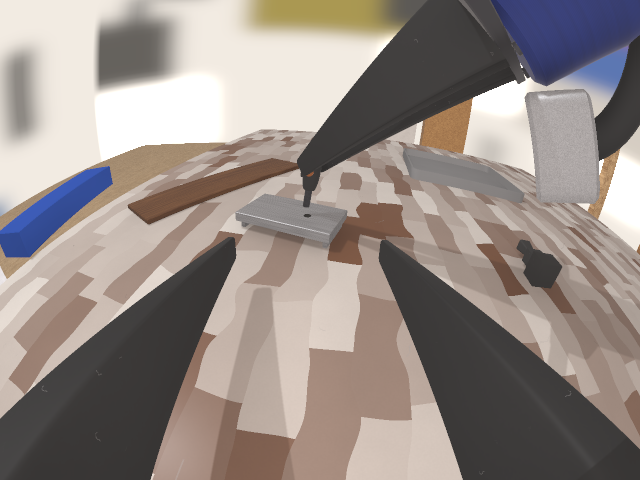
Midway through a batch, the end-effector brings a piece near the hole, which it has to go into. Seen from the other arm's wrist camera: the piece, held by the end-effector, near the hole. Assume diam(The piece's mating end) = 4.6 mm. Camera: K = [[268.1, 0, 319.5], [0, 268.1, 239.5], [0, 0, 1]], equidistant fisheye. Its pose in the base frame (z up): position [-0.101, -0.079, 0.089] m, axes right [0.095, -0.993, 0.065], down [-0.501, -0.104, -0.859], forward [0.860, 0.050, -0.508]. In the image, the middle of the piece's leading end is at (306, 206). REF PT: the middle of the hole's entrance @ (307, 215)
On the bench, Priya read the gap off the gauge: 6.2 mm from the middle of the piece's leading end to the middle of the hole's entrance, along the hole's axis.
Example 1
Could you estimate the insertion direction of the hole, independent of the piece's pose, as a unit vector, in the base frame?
[0.00, 0.00, -1.00]

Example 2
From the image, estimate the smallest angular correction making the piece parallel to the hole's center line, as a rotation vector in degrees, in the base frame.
[-6, 1, 0]

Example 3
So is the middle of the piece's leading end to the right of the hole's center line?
no

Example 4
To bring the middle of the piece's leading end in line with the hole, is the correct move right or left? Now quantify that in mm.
right, 1.1 mm

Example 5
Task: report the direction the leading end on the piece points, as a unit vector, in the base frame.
[0.02, 0.11, -0.99]

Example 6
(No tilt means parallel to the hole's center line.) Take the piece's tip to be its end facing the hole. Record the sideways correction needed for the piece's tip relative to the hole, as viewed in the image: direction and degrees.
Right, 6°

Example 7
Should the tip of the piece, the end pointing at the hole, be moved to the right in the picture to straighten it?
Yes

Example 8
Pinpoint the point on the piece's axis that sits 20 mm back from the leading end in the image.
(310, 177)

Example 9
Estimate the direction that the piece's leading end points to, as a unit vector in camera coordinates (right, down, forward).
[-0.17, 0.84, 0.52]

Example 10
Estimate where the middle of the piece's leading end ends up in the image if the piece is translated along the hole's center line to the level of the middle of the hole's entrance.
(305, 214)
